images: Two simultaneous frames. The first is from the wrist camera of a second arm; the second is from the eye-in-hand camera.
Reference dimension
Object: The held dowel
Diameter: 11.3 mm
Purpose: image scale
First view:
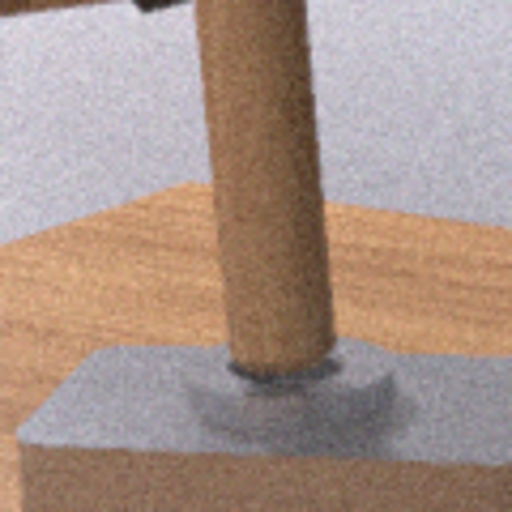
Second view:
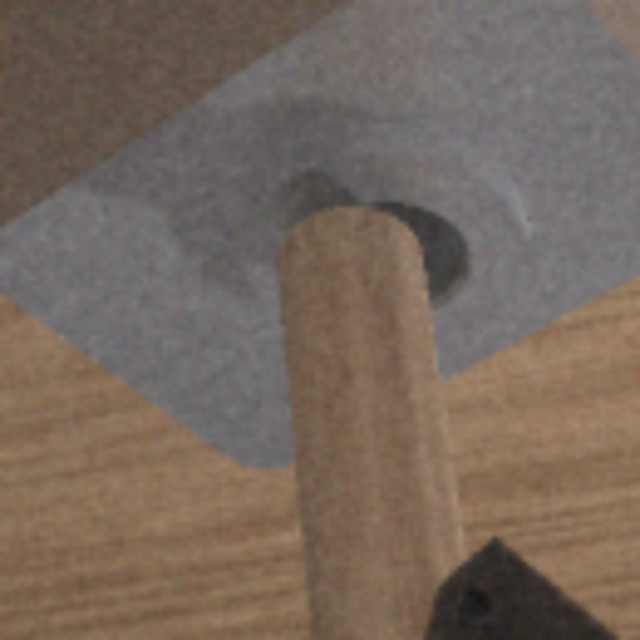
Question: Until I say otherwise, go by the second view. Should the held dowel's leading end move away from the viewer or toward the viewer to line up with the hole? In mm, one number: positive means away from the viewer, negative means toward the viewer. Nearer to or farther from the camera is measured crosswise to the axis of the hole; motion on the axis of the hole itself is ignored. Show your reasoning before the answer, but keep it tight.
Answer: The second view: leading end at (347, 247), hole at (389, 262)
The first view: leading end at (284, 363), hole at (288, 365)
Let g be the gap along the axis, d the offset away from the second view's camera, and s the offset to the right in the second view
s ≈ -3.2 mm
In the second view it looks -1.1 mm out along the axis: 0.7 g + 0.72 d + 0.01 s = -1.1
In the first view it looks 0.1 mm out along the axis: 0.96 g + 0.18 d + 0.24 s = 0.1
Solving: g = 1.4 mm, d = -2.9 mm
Final answer: 2.9
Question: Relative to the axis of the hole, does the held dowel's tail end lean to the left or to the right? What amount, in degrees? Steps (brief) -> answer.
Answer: Leading end at (347, 247)
30 mm back along its center line: (383, 542)
If it were straight, that would be at (349, 548)
The difference has a component of 33.8 px to the right
At about 14.29 px/mm, that's 33.8 / 14.29 = 2.4 mm
Its tail end leans asin(2.4 / 30) = 5° that way, so its leading end points to the left
Final answer: 5° right
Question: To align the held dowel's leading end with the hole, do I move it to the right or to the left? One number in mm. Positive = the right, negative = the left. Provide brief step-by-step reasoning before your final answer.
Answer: Leading end at (347, 247), hole at (389, 262)
Gap along the axis ≈ 1.5 mm
Pushed straight in, it lands at (347, 234)
Its miss has a component of 41.1 px to the left
Scale that way ≈ 12.77 px/mm
Offset = 41.1 / 12.77 = 3.2 mm
Final answer: 3.2
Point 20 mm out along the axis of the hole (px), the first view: (282, 178)
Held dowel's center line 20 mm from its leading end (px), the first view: (266, 173)
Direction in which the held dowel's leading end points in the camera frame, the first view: [0.11, 0.93, 0.35]
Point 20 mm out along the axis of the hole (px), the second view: (393, 452)
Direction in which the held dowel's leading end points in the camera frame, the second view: [-0.18, -0.82, 0.55]
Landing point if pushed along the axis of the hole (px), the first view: (285, 377)
